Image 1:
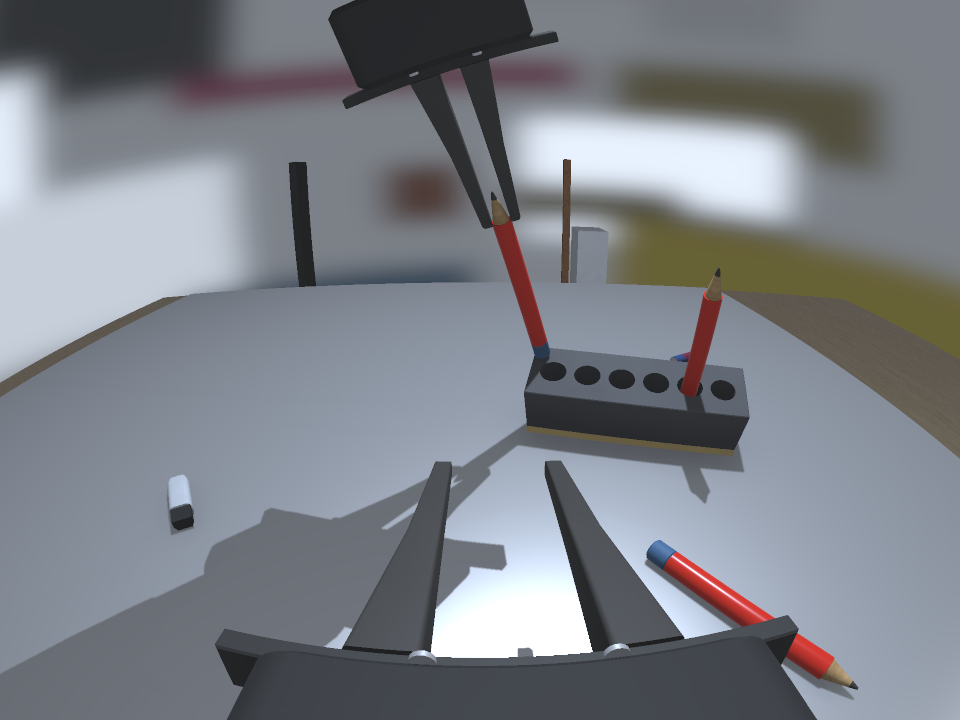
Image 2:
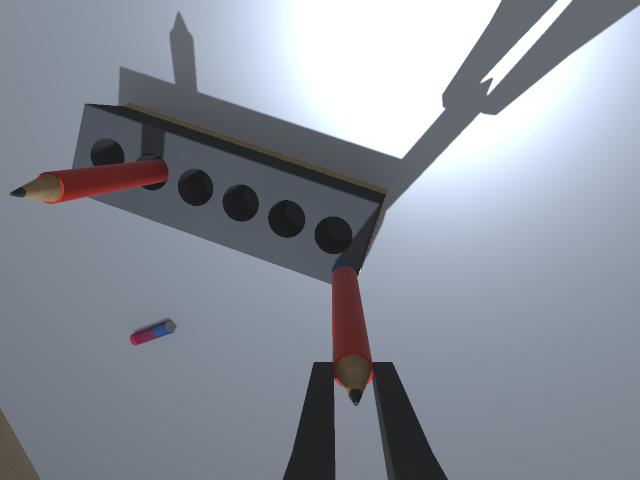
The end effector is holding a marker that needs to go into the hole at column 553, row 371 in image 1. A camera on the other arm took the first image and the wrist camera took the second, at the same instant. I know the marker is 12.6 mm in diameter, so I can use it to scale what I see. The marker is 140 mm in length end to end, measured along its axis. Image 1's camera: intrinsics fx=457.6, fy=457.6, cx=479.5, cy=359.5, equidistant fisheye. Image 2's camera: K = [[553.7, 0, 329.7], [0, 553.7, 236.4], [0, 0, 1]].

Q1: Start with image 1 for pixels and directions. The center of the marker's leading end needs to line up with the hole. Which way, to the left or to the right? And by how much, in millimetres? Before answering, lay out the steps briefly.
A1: Leading end at [542, 353], hole at [553, 371]
Gap along the axis ≈ 1.9 mm
Pushed straight in, it lands at [542, 355]
Its miss has a component of 9.8 px to the left
Scale that way ≈ 1.3 px/mm
Offset = 9.8 / 1.3 = 7.5 mm
Answer: 7.5 mm right

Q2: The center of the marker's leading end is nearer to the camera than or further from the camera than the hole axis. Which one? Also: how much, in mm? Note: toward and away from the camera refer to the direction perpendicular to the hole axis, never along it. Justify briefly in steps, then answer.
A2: Image 1: leading end at [542, 353], hole at [553, 371]
Image 2: leading end at [343, 271], hole at [333, 235]
Let g be the gap along the axis, d the offset away from image 1's camera, and s the offset to the right in image 1
s ≈ -7.6 mm
In image 1 it looks 14.1 mm out along the axis: 0.69 g + 0.72 d + 0.01 s = 14.1
In image 2 it looks 16.3 mm across the axis (right is positive): 0.56 d - 0.83 s = 16.3
Solving: g = 1.9 mm, d = 17.8 mm
Answer: 17.8 mm further

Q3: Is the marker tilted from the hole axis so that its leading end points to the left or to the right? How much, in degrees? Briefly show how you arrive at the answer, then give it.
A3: Leading end at [542, 353]
50 mm back along its center line: [527, 304]
If it were straight, that would be at [539, 302]
The difference has a component of 11.8 px to the left
At about 1.41 px/mm, that's 11.8 / 1.41 = 8.4 mm
Its back end leans asin(8.4 / 50) = 10° that way, so its leading end points to the right
Answer: 10 deg right
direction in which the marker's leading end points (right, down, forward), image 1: [0.30, 0.68, 0.67]
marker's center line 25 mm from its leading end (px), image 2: [345, 284]
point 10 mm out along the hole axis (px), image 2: [330, 239]
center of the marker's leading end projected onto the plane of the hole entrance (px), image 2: [344, 270]

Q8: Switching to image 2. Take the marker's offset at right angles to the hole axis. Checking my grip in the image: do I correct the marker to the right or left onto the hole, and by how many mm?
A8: Left, 5.8 mm

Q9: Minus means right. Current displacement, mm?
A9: -5.8 mm

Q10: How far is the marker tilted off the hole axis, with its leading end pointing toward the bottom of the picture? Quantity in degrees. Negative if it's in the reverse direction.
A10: 0

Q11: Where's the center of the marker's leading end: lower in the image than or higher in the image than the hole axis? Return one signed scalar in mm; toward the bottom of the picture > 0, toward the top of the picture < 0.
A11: 18.4
